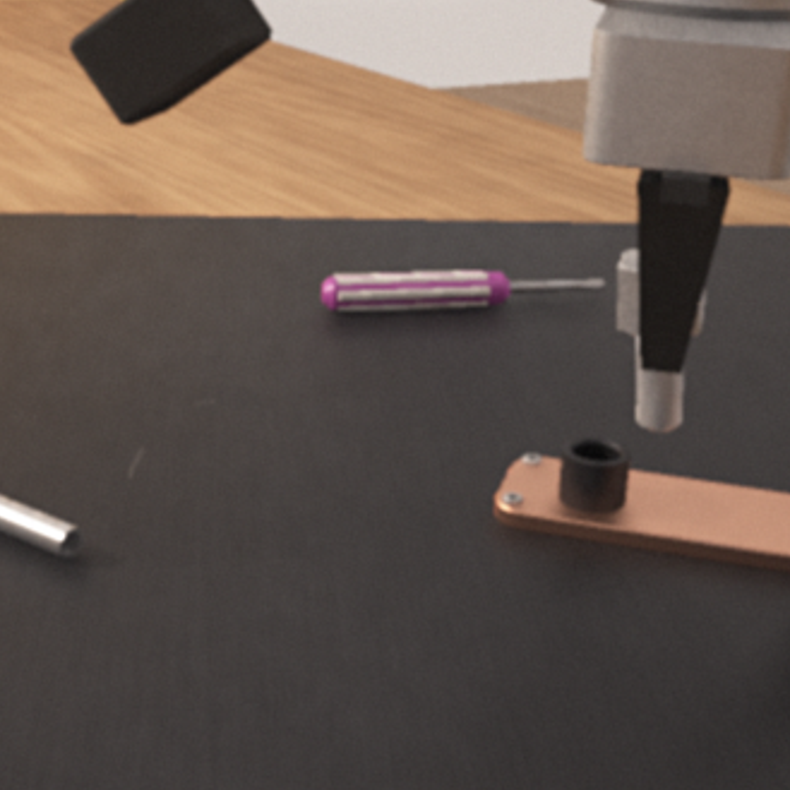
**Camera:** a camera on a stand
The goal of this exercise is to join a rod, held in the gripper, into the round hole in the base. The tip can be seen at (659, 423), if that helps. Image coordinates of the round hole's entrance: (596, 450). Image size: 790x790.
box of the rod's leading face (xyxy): [640, 415, 677, 431]
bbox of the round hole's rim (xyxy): [572, 440, 620, 460]
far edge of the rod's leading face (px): (659, 415)
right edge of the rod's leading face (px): (677, 424)
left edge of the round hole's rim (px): (572, 447)
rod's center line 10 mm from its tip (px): (659, 389)
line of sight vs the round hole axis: 66°
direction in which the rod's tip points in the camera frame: [0.04, 0.91, 0.42]
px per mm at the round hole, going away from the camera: 1.5
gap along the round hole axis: 10.7 mm
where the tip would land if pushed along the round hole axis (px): (654, 459)
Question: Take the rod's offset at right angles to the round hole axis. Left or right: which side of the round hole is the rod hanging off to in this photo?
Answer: right
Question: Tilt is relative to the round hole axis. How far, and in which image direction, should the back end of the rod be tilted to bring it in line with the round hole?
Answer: 5° to the right
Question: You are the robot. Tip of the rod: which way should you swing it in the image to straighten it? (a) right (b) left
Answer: b
